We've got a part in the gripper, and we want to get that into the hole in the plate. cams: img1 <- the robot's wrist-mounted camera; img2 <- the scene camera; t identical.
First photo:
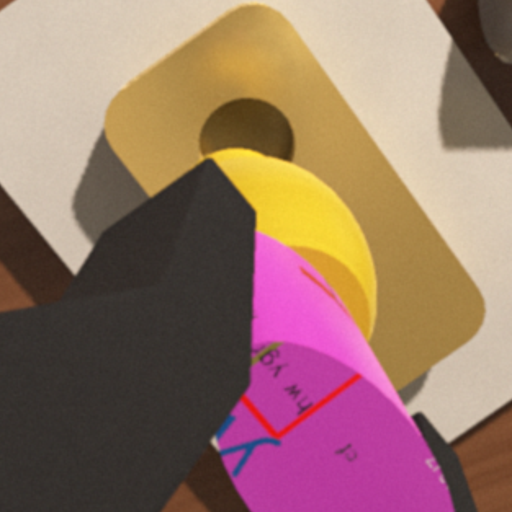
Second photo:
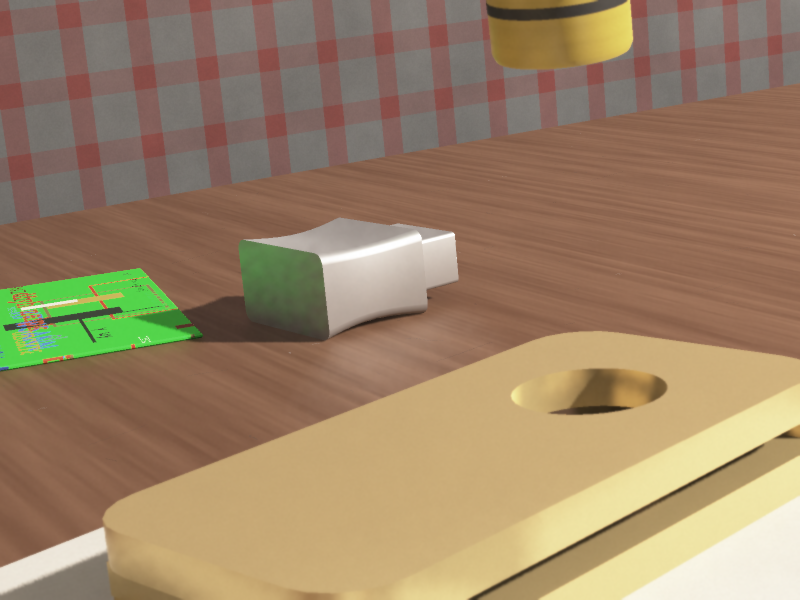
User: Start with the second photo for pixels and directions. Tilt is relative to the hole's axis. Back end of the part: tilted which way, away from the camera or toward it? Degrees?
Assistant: Toward the camera, 7°

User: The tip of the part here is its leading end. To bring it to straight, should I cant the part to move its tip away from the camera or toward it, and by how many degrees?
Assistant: Tip toward the camera, 7°

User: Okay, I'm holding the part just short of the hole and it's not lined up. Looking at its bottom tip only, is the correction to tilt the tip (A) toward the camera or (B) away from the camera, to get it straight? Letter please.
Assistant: A

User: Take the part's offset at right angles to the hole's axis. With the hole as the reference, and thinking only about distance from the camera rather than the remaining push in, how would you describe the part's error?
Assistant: Further from the camera than the target
